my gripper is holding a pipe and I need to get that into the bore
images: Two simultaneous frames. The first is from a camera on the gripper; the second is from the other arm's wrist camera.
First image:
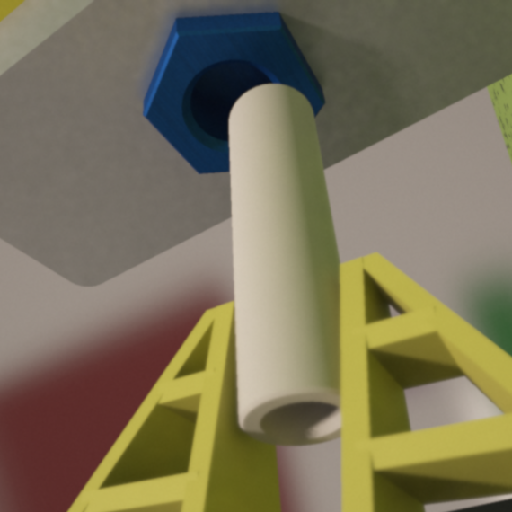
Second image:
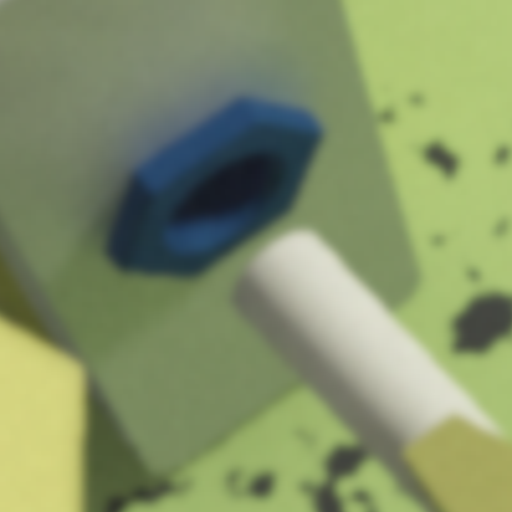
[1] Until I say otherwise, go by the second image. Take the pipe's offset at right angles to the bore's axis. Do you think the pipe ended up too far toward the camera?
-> No

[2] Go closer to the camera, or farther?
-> Closer.

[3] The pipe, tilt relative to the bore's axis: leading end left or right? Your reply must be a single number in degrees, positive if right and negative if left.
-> -3.6
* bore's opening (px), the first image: (235, 110)
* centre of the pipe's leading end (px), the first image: (271, 124)
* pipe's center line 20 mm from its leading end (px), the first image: (281, 221)
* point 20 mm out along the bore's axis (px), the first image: (244, 202)
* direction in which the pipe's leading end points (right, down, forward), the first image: [-0.06, -0.83, 0.55]
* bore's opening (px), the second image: (225, 202)
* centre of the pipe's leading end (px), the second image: (273, 271)
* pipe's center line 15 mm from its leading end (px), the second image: (355, 359)
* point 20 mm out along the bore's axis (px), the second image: (326, 326)
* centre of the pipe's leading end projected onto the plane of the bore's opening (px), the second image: (234, 223)
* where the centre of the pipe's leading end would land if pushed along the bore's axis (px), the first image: (266, 91)
